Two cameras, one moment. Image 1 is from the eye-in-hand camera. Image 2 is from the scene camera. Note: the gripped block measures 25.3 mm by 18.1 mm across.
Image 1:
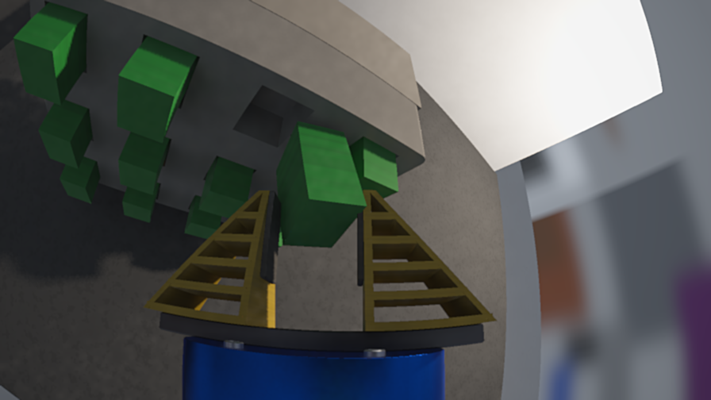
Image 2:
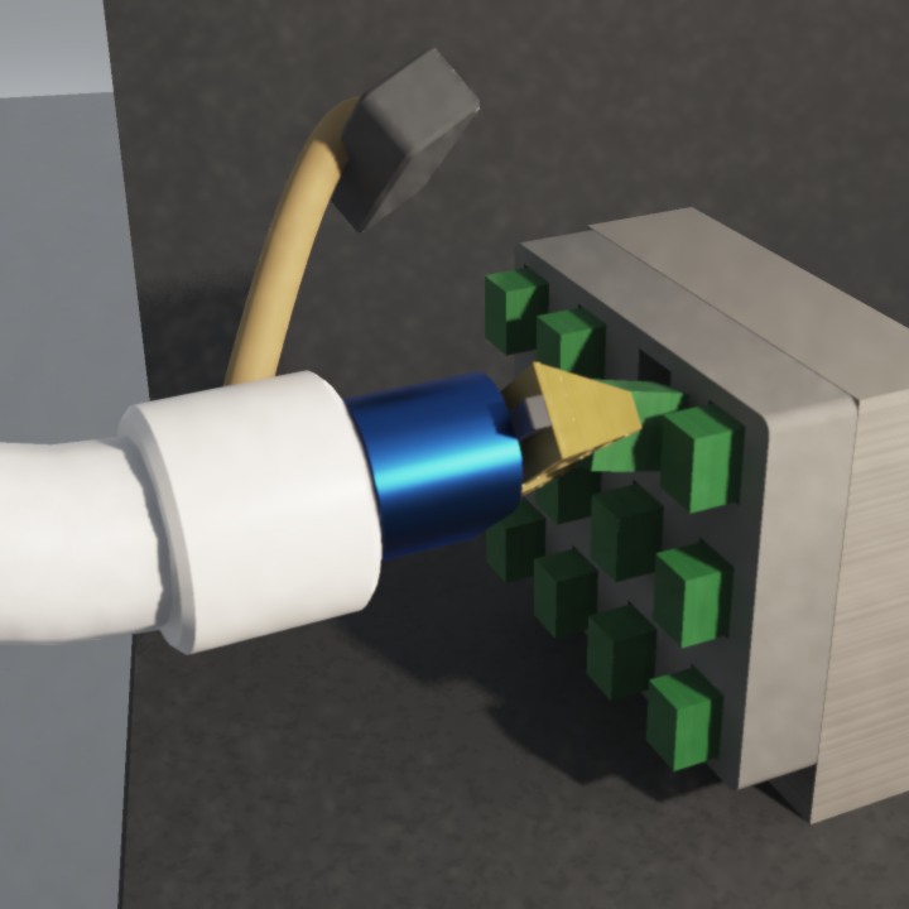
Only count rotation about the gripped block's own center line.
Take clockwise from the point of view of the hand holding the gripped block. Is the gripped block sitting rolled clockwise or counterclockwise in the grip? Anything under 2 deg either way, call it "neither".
clockwise

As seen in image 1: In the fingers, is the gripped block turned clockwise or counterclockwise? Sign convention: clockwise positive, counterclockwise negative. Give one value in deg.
28
